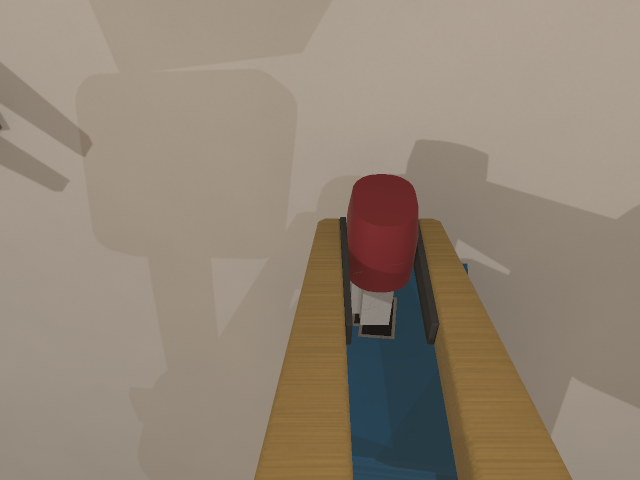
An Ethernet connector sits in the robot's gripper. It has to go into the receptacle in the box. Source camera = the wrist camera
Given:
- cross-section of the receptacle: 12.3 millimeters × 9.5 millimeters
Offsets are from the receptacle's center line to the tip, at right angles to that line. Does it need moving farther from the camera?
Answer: Yes.
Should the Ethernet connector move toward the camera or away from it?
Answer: away
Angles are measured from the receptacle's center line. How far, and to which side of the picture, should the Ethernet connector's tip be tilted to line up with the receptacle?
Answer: 5.1° to the right
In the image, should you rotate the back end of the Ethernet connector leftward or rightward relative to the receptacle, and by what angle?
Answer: Leftward, 5.1°
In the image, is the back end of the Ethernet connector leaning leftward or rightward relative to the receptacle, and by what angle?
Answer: Rightward, 5.1°
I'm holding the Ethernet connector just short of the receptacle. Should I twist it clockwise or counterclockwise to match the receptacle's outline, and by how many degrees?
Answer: Clockwise, 9.2 degrees.
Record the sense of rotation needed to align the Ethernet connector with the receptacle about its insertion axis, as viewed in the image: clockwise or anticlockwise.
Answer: clockwise
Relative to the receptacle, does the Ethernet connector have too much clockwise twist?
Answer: No.
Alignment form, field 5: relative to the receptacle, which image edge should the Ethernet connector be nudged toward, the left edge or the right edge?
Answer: Right edge
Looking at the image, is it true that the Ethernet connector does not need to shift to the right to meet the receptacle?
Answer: No
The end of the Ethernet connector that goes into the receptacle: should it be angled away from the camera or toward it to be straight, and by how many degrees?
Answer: Toward the camera, 3.8°
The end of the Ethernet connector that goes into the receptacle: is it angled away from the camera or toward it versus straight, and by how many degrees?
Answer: Away from the camera, 3.8°
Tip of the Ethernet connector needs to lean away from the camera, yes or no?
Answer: No
